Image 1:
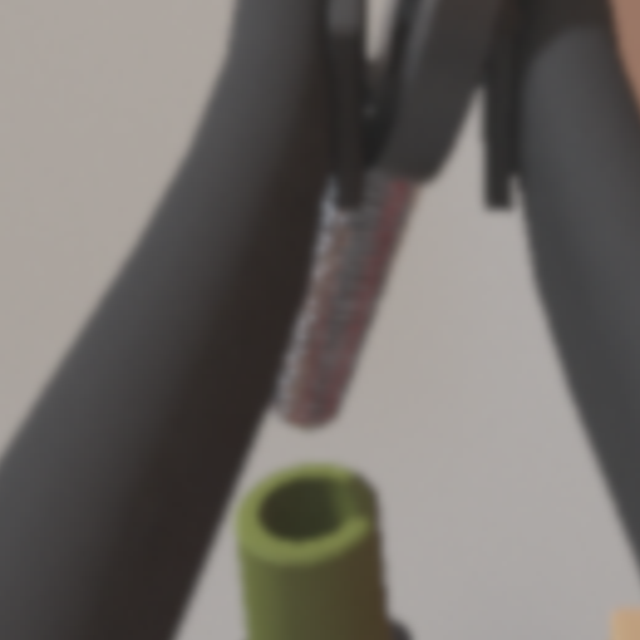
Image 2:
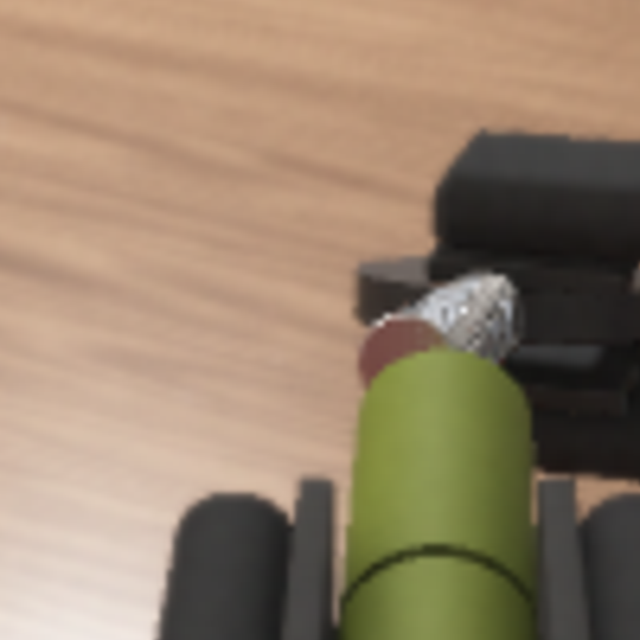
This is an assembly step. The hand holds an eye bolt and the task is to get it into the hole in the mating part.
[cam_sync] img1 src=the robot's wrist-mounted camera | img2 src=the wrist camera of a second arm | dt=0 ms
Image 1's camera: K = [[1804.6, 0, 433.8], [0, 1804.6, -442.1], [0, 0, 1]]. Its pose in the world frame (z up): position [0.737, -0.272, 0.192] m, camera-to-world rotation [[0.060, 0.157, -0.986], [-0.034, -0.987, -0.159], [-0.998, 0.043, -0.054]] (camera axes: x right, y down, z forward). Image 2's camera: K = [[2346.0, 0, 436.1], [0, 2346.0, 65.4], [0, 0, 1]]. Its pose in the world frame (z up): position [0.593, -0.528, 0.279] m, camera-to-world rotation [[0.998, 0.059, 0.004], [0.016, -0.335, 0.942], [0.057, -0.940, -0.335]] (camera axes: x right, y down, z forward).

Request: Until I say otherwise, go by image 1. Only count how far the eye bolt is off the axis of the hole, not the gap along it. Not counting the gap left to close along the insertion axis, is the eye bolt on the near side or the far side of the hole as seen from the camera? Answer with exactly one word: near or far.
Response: far

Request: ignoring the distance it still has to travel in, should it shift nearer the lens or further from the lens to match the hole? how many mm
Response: nearer the lens, 3 mm

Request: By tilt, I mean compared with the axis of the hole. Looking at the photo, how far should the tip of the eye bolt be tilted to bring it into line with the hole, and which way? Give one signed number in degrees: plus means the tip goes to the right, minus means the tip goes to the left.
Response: 19°

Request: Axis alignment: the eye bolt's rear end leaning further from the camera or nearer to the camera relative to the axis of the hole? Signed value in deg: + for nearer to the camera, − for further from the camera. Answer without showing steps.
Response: 15

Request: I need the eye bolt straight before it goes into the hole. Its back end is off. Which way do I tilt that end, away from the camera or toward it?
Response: Away from the camera.

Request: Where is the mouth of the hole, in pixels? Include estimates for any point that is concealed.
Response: (306, 507)

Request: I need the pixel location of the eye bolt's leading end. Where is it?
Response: (300, 394)

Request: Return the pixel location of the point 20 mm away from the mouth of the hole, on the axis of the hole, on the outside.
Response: (285, 294)

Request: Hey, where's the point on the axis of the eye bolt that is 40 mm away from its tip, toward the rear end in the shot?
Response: (428, 25)

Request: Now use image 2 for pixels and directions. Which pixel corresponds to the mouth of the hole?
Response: (444, 423)

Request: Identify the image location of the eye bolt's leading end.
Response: (405, 364)

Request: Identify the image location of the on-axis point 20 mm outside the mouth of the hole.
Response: (448, 294)

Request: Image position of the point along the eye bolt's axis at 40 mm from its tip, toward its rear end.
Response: (506, 303)

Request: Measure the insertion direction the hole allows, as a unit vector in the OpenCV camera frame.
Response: [-0.02, 0.38, -0.93]

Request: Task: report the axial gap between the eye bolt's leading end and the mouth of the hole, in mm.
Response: 9 mm

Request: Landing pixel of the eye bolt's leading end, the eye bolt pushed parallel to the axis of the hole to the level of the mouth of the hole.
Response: (402, 422)

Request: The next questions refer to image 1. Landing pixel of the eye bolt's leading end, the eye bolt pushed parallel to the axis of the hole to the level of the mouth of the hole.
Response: (308, 483)
